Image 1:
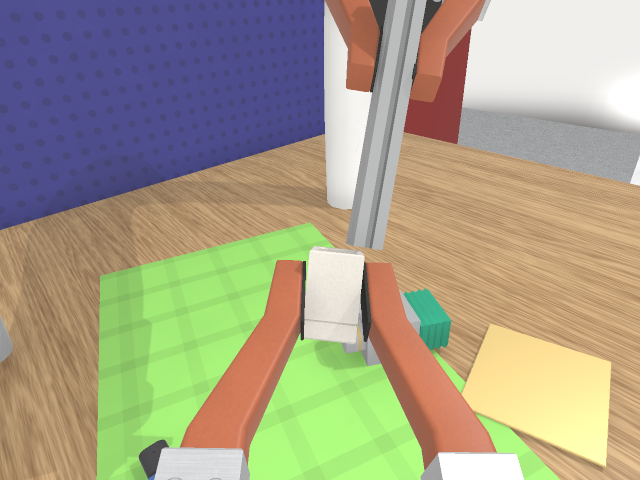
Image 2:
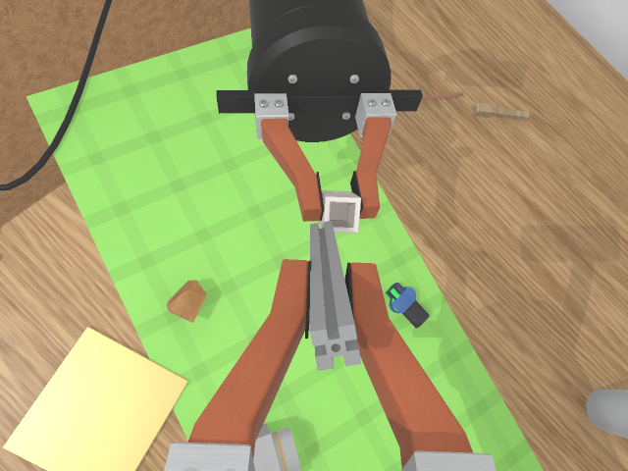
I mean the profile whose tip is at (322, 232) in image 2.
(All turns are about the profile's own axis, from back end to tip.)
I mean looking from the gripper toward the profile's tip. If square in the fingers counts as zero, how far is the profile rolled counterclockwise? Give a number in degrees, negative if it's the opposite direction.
13
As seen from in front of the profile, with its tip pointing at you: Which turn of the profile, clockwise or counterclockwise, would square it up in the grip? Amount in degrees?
counterclockwise, 13 degrees
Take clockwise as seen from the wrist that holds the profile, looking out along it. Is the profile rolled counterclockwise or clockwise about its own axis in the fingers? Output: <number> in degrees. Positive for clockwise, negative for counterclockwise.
-13
